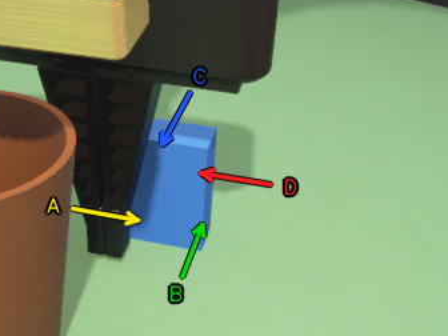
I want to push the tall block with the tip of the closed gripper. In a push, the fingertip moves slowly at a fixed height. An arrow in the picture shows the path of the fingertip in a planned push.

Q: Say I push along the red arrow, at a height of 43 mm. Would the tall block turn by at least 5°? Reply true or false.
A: false
